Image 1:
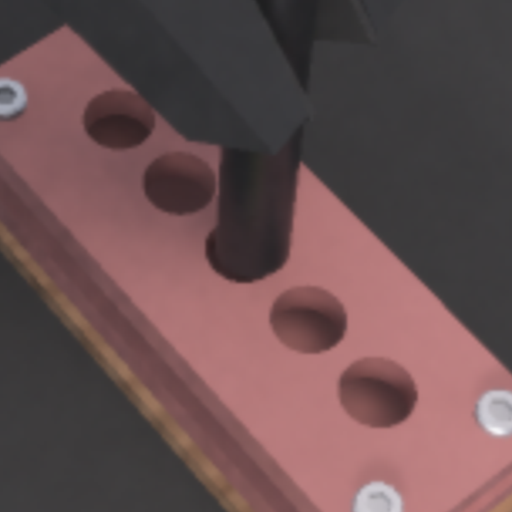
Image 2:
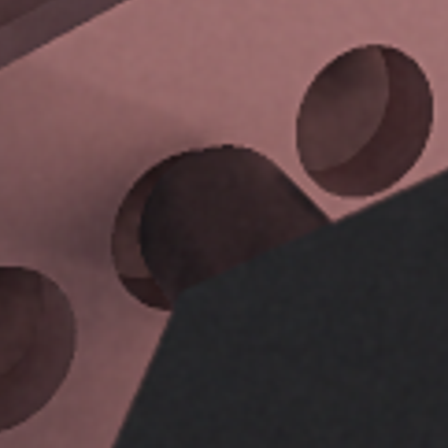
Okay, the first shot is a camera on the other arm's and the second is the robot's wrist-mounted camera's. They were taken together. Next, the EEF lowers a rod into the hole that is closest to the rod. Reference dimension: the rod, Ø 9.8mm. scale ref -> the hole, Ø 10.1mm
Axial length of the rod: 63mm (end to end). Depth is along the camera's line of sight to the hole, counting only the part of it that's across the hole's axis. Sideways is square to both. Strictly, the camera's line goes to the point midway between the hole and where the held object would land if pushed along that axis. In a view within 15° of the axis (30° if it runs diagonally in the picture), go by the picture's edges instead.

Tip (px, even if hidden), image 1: (252, 254)
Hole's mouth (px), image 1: (242, 249)
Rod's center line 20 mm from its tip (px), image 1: (260, 155)
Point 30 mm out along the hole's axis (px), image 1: (264, 122)
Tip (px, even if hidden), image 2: (212, 216)
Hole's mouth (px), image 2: (189, 230)
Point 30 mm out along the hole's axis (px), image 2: (431, 428)
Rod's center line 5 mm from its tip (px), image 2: (235, 244)
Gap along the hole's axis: 1 mm
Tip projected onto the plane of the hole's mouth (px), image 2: (208, 213)
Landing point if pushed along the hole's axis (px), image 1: (251, 256)
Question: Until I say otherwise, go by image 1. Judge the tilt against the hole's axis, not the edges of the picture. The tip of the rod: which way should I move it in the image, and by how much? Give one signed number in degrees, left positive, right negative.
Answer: 3°
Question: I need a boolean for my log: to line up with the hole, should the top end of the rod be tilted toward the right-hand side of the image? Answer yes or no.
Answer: yes
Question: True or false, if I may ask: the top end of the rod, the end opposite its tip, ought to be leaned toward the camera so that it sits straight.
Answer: True
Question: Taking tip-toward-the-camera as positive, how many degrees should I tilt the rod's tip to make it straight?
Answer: -7 degrees
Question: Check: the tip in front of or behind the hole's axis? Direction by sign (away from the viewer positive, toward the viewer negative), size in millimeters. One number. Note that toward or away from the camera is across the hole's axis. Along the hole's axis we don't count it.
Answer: -1
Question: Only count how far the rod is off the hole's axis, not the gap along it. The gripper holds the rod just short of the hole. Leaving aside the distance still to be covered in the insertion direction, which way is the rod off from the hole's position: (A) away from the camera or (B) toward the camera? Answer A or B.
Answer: B
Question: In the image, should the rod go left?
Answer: Yes
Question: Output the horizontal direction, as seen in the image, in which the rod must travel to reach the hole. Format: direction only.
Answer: left
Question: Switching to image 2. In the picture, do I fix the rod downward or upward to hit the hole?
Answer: Fix it downward in the picture.
